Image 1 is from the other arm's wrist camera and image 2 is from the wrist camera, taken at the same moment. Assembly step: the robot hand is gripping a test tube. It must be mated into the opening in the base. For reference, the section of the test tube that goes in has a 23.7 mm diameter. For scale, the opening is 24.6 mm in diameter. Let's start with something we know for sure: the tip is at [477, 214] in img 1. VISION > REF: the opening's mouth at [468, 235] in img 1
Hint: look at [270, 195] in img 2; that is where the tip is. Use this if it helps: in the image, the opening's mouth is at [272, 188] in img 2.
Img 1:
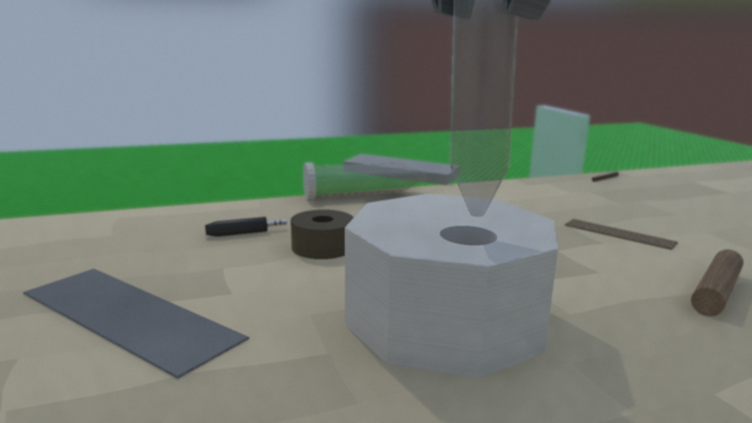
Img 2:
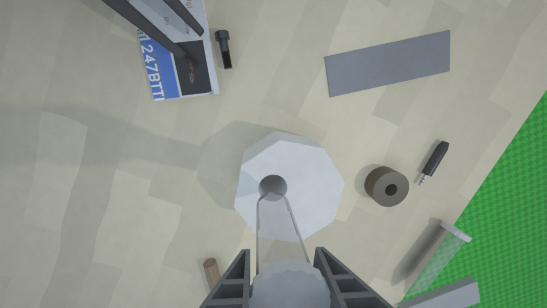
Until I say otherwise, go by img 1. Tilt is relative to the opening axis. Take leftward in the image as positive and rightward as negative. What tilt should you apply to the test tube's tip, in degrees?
2°

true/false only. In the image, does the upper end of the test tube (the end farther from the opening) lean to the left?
true

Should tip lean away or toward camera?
toward
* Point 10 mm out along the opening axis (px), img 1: [469, 212]
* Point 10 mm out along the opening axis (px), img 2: [273, 193]
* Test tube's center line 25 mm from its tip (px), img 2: [273, 209]
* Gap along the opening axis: 10 mm
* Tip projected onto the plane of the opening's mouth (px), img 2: [270, 190]
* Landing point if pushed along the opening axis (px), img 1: [475, 235]
